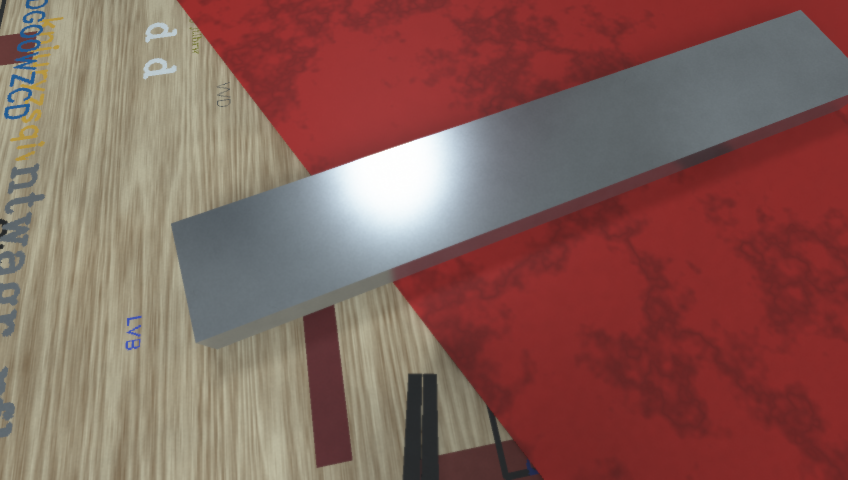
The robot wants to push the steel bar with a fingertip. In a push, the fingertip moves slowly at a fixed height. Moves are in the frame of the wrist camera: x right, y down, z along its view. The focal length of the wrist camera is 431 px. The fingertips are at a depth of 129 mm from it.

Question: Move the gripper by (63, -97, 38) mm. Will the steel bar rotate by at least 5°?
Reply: No.
